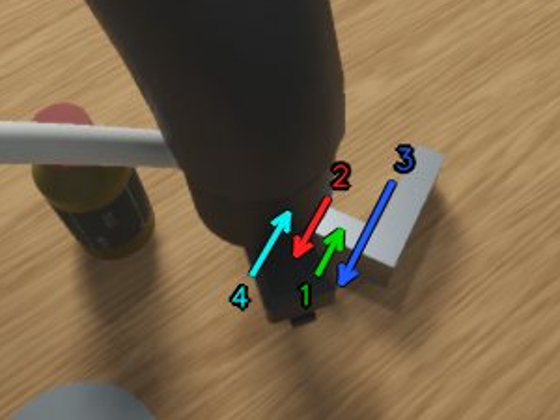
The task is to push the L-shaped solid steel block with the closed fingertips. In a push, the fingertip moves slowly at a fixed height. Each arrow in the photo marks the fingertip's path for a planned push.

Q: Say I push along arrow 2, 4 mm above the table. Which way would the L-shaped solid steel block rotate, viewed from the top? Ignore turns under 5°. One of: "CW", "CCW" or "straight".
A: CCW
